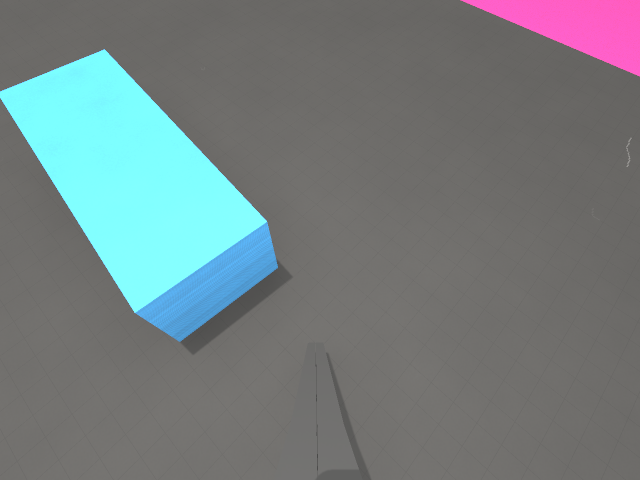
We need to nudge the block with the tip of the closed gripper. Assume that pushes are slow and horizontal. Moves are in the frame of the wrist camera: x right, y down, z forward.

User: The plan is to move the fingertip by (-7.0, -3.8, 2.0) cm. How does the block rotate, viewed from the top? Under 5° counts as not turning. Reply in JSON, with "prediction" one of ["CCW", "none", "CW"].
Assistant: {"prediction": "CW"}

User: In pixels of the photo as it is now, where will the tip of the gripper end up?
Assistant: (173, 262)

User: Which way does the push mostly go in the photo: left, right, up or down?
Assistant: left

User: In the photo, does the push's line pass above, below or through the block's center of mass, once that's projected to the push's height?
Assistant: Below it

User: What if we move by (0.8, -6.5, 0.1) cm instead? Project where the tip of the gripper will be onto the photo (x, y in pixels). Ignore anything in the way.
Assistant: (335, 201)
